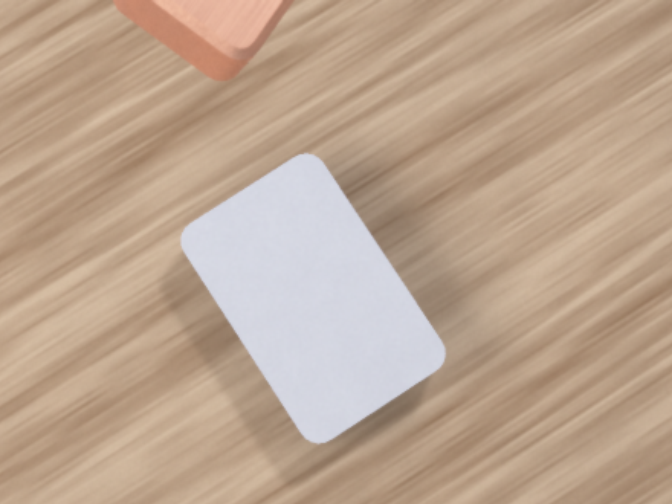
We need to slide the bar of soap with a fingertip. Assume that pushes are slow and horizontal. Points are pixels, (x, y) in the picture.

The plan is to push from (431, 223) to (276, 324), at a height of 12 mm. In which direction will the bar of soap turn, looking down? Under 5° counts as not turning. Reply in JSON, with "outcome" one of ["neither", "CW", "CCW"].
{"outcome": "neither"}
